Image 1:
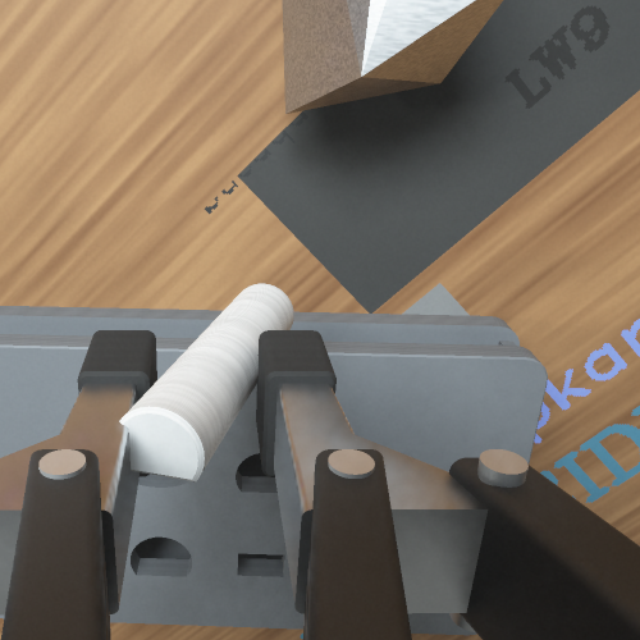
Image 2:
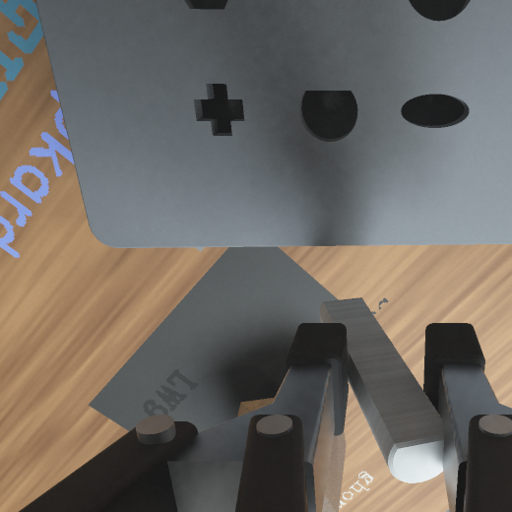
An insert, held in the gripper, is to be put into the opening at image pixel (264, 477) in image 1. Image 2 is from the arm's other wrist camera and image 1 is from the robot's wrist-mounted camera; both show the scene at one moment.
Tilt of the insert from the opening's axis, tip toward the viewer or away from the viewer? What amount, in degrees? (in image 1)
away, 4°
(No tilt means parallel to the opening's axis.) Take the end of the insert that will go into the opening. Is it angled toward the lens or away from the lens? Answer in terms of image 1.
Away from the lens
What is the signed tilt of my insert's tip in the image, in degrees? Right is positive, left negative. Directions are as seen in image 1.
14°
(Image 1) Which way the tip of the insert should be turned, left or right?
It should be turned to the left.
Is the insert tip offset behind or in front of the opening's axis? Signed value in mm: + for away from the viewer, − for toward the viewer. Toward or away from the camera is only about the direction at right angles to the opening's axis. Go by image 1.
-43.6
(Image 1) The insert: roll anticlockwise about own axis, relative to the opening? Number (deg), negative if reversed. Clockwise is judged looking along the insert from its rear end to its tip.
0
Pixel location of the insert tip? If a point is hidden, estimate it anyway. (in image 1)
[264, 312]
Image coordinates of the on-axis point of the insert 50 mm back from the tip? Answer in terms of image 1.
[172, 432]
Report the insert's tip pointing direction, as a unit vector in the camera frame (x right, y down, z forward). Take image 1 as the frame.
[0.28, -0.36, 0.89]
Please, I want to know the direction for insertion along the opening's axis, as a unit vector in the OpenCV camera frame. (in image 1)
[0.04, -0.42, 0.91]
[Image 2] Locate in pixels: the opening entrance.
[328, 110]
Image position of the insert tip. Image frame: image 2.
[342, 311]
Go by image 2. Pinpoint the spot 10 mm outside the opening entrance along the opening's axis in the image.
[326, 113]
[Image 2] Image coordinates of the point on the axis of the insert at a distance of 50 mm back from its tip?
[412, 435]
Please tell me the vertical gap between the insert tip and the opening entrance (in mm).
11.0 mm
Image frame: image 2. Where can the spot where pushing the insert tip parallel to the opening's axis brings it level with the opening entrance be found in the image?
[343, 294]
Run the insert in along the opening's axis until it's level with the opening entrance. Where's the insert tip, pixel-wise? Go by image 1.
[263, 292]
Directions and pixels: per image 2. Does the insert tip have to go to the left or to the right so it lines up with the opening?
left
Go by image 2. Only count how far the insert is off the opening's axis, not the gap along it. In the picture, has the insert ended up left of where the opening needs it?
No
